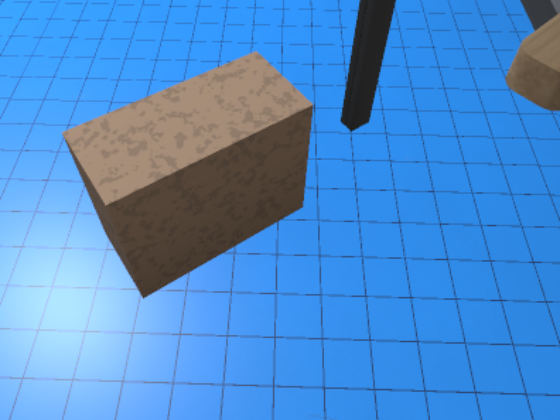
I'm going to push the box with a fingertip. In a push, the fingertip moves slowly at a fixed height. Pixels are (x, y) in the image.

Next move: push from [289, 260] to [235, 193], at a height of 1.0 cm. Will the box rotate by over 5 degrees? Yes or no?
Yes
